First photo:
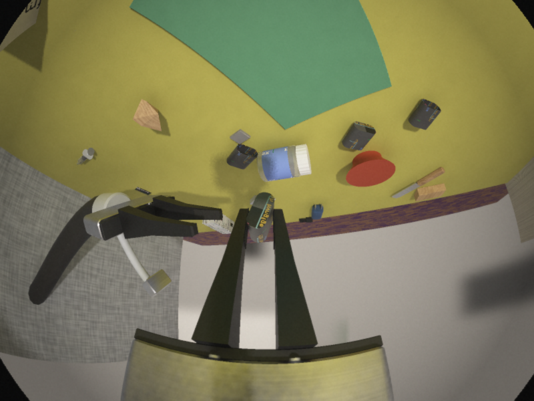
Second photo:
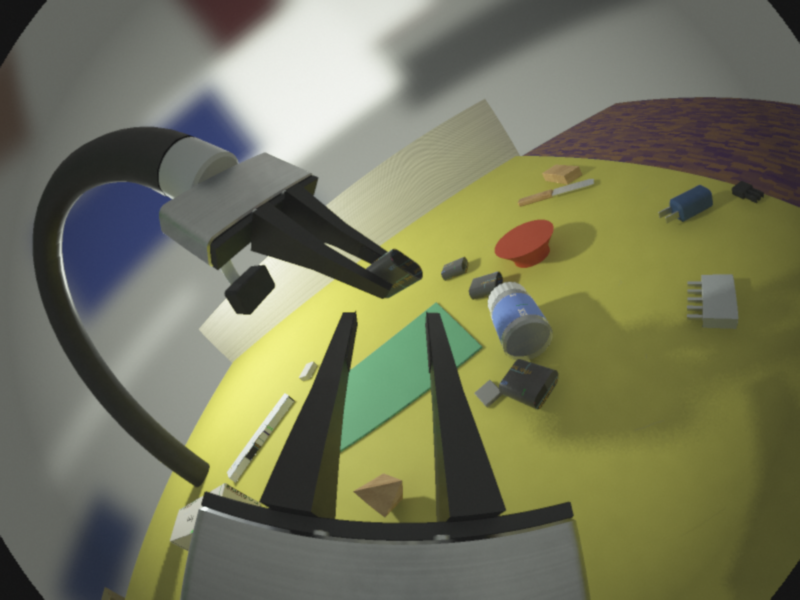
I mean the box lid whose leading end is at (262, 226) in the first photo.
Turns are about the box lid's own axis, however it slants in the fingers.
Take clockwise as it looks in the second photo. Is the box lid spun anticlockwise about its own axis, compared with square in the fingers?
Yes

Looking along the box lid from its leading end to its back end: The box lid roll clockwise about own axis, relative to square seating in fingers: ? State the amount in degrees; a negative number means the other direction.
-20
